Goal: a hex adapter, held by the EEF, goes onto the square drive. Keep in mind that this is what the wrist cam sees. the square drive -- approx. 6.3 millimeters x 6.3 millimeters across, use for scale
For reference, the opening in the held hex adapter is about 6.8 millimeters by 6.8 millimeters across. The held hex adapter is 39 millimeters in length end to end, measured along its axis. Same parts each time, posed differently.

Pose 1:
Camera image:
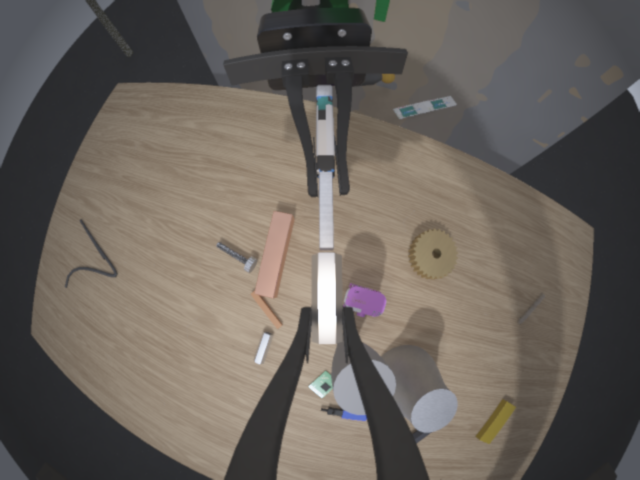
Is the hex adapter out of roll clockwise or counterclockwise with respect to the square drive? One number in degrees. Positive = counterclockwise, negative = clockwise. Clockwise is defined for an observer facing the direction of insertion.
0.0
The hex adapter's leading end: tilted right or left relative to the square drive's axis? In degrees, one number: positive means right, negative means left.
0.0
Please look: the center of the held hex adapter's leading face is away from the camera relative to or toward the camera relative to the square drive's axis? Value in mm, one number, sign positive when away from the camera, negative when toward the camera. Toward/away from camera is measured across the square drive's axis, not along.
0
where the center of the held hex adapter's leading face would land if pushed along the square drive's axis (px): (326, 249)

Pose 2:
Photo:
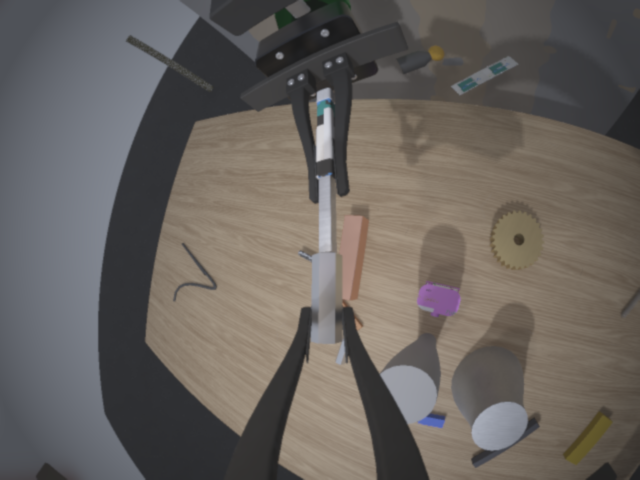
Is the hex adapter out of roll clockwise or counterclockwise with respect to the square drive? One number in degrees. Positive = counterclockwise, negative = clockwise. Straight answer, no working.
-27.5
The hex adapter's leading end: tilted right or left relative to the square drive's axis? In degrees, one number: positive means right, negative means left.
0.4
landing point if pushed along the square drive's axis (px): (327, 252)

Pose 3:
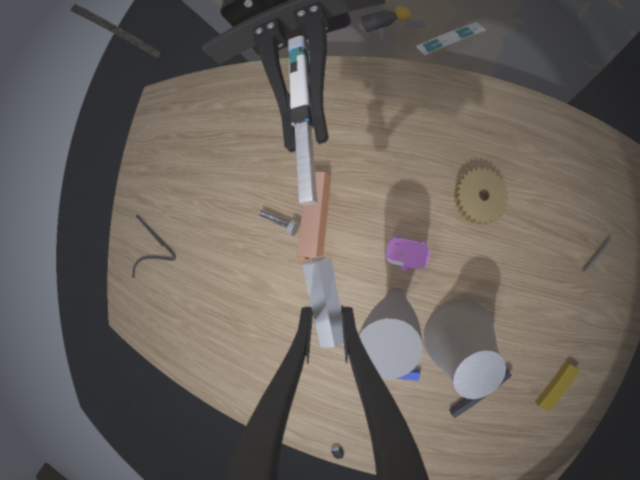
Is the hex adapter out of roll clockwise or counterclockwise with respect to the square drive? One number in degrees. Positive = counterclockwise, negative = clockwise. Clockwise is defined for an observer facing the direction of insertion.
5.8
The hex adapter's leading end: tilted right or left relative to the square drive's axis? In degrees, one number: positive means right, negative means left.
-6.7
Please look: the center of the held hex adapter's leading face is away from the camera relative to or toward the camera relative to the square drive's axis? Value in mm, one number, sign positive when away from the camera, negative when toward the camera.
0
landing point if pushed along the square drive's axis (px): (311, 202)

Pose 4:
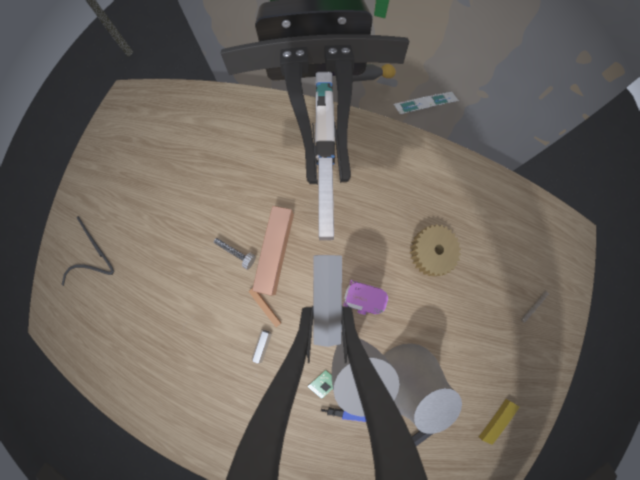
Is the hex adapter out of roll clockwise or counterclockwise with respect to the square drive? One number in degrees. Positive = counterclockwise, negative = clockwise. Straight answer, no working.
25.1
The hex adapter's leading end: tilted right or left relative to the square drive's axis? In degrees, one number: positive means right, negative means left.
0.6
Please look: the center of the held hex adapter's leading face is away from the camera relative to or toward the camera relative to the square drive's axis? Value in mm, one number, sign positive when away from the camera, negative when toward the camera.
4
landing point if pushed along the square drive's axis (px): (327, 240)

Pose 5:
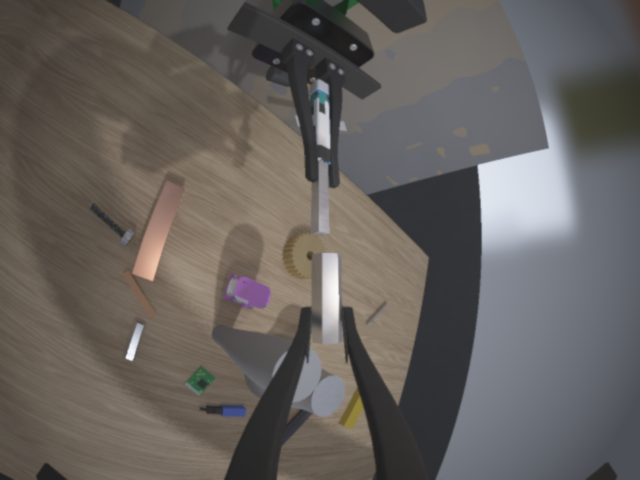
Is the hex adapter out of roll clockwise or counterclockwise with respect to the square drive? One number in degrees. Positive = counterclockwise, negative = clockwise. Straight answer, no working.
28.5
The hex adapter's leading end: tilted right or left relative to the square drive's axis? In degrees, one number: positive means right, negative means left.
0.2
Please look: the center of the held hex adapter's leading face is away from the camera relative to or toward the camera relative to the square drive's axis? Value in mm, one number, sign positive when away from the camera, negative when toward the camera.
-4
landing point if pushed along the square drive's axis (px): (326, 231)

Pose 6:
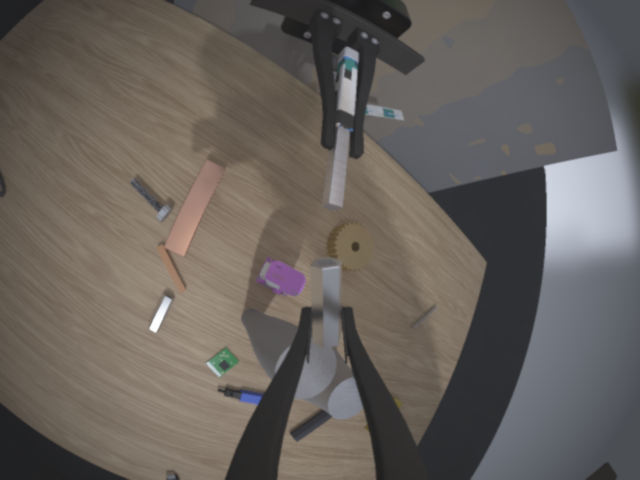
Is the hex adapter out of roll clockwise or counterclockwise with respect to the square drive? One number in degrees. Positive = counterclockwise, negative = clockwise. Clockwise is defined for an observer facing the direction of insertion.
10.0
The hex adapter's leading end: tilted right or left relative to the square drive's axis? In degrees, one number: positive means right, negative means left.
-7.1
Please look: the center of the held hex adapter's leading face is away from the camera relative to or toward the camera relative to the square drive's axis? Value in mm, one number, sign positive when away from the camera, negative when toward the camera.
5
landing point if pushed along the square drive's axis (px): (332, 210)

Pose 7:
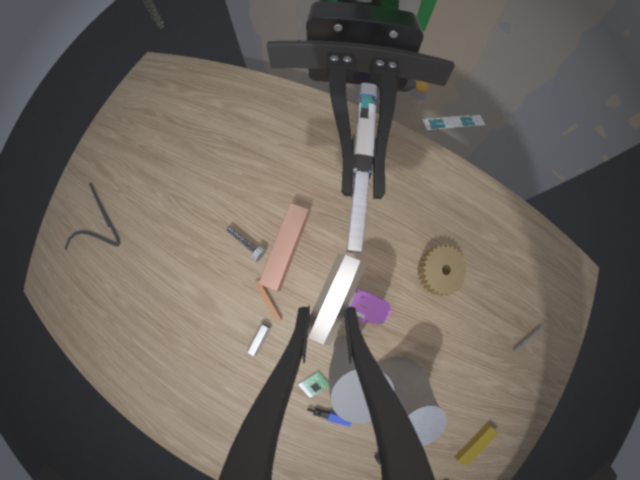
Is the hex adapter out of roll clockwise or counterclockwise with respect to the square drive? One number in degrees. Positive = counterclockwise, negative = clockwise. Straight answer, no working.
1.4
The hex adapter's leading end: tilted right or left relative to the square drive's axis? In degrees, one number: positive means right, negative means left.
16.0
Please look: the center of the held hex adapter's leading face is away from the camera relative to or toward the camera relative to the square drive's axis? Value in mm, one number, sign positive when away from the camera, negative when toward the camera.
4
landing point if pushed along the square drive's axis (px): (352, 253)

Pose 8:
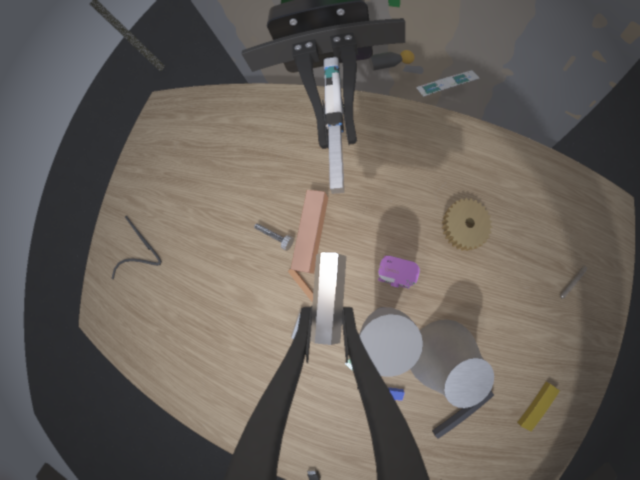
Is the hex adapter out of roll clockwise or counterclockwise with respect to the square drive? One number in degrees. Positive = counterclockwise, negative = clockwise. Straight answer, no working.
-2.7
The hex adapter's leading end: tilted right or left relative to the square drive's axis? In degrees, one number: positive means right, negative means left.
4.6
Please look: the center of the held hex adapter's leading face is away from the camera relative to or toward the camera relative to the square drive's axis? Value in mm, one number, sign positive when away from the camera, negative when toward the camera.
-1
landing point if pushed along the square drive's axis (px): (330, 190)
